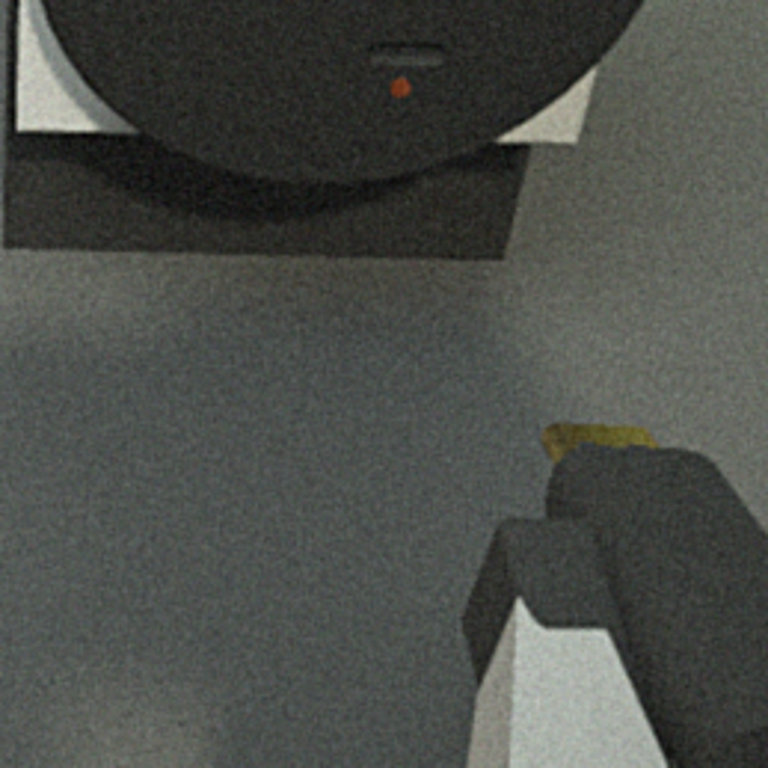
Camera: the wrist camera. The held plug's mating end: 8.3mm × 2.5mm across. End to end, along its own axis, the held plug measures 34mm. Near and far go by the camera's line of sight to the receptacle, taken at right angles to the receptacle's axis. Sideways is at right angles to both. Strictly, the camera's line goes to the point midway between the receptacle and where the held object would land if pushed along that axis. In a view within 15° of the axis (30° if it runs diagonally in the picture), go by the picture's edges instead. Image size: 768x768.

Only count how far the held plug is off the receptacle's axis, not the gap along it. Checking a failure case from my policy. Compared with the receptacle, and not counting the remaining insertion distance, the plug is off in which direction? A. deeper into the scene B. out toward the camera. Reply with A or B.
A
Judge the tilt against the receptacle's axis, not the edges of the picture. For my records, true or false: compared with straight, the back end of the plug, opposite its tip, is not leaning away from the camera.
True
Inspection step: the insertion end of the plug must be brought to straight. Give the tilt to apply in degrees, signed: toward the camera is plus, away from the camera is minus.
14°
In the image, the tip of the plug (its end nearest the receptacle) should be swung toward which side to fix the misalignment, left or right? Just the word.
right
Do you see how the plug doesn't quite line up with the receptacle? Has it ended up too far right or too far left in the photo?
It's ended up too far right.
